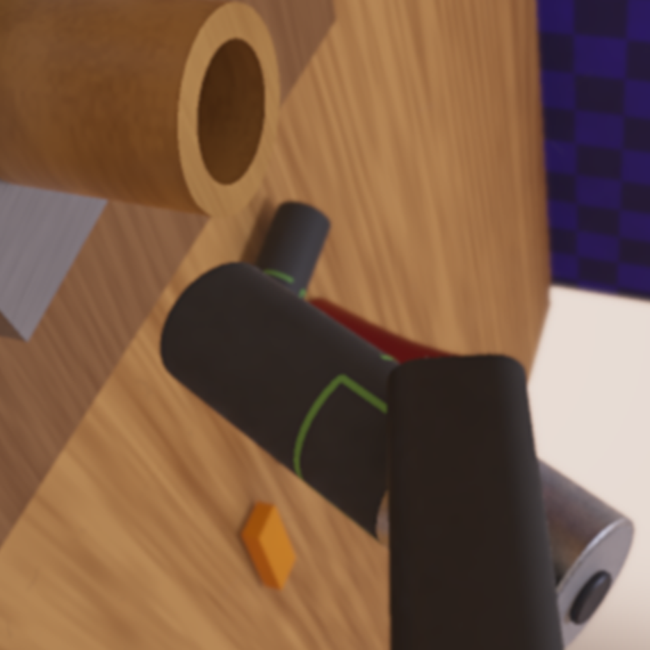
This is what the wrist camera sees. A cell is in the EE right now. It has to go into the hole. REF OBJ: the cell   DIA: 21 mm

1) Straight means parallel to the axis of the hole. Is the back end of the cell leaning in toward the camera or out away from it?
toward
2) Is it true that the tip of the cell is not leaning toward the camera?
Yes
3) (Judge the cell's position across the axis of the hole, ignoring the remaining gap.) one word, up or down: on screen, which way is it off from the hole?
down
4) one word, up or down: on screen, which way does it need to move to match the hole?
up
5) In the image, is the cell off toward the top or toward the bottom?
Bottom
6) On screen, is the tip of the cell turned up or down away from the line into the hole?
up
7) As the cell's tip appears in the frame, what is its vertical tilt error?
Tip tilted up
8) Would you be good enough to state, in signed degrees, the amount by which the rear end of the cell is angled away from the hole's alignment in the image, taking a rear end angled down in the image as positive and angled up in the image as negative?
+17.7°
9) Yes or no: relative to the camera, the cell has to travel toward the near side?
No
